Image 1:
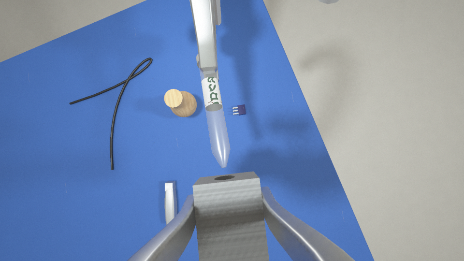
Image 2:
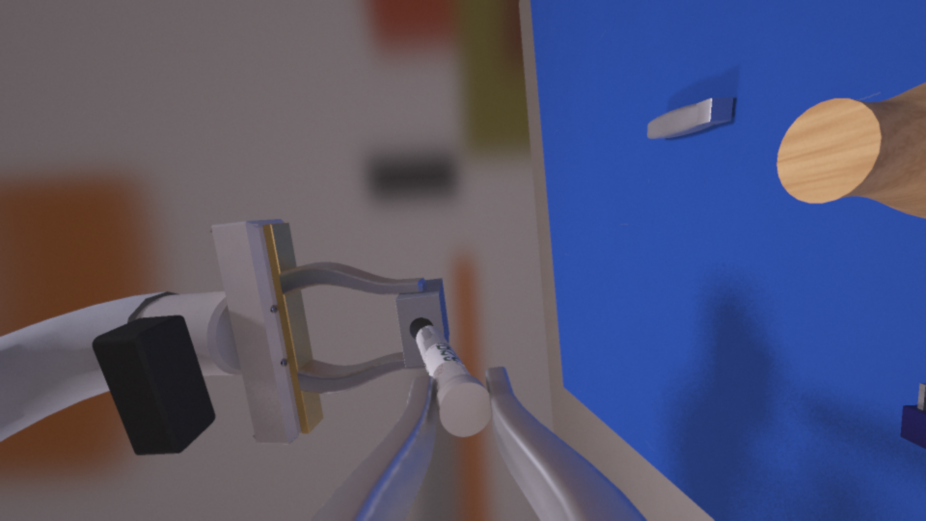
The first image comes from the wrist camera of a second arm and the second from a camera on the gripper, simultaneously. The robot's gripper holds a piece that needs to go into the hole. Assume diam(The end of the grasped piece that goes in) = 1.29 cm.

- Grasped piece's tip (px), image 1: [223, 167]
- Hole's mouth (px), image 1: [224, 177]
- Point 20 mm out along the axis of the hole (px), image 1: [221, 146]
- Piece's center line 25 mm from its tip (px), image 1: [218, 132]
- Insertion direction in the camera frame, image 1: [0.11, 0.99, -0.07]
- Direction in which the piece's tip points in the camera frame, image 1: [0.18, 0.94, -0.29]
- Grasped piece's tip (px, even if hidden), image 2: [426, 332]
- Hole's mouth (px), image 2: [421, 329]
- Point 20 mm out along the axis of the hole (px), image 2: [417, 342]
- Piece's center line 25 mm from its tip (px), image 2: [433, 345]
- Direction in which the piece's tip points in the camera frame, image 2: [-0.23, -0.04, 0.97]
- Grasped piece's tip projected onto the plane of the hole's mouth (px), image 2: [427, 328]
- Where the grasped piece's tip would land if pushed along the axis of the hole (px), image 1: [224, 176]
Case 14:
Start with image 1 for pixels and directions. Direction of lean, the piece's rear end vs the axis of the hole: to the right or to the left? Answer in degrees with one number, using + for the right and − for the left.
-4
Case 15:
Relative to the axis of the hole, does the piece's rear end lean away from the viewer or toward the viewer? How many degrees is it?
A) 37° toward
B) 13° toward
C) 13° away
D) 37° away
C
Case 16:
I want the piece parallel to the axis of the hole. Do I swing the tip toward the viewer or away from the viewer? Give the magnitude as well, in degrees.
13° away
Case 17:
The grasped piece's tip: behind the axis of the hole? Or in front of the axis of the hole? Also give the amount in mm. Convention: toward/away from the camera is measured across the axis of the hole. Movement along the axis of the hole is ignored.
3.0 mm behind
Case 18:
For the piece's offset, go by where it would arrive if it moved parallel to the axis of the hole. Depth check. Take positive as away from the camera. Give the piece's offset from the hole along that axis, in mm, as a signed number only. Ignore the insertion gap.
+3.0
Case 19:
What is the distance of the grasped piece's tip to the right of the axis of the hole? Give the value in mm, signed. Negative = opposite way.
0.3
